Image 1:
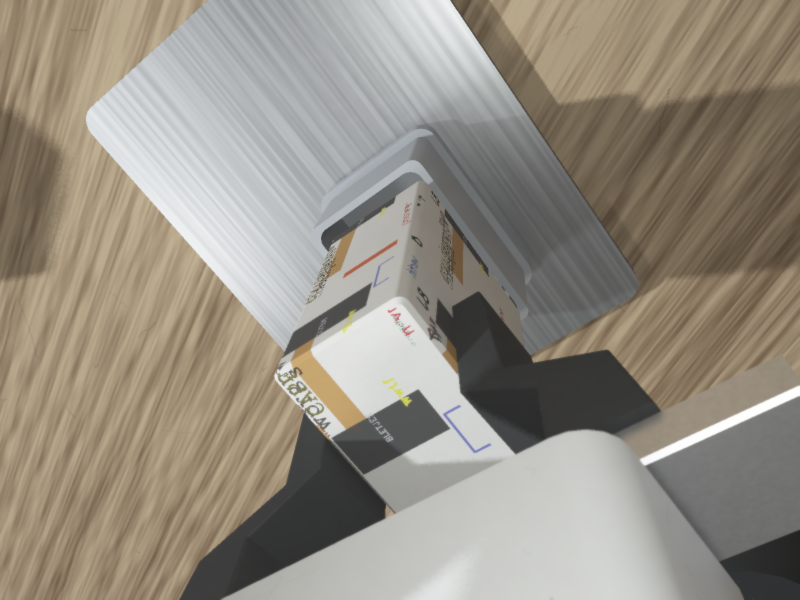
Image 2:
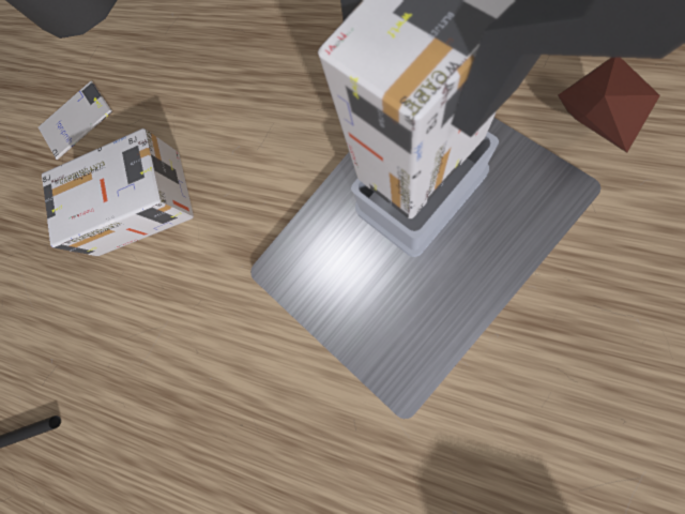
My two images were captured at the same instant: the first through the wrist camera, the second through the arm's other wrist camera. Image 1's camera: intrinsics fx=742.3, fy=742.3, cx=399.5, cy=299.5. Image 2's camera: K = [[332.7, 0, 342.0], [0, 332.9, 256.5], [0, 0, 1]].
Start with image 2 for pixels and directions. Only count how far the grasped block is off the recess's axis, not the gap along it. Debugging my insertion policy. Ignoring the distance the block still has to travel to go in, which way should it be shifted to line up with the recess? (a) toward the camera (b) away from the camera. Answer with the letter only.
a
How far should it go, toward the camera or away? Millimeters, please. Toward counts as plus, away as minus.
+1.9 mm
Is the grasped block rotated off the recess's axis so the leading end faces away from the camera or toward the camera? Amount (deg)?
toward, 1.7°
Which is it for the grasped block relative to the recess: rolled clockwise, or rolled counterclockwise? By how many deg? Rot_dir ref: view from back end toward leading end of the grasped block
clockwise, 1.5°
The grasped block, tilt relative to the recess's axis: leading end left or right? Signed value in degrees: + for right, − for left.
-0.3
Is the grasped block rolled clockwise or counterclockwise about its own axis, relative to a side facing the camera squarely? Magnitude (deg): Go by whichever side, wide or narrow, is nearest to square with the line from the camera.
clockwise, 35.1°
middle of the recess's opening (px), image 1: [419, 274]
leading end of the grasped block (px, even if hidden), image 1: [427, 277]
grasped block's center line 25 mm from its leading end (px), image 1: [422, 326]
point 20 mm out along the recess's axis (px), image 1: [411, 311]
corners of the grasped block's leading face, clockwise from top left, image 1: [336, 239], [422, 181], [517, 313], [432, 361]
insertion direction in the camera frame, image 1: [0.11, -0.43, 0.90]
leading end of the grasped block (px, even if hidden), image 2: [419, 157]
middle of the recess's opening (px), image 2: [422, 165]
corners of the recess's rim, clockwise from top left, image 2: [429, 100], [494, 141], [415, 234], [354, 188]
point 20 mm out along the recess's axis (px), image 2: [425, 138]
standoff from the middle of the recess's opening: 2.6 mm
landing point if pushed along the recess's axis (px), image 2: [419, 160]
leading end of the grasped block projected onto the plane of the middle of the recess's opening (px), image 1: [428, 272]
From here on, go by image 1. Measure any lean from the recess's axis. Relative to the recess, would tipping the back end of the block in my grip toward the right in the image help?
No
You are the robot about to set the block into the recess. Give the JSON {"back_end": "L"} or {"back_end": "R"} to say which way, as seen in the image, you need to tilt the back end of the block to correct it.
{"back_end": "L"}
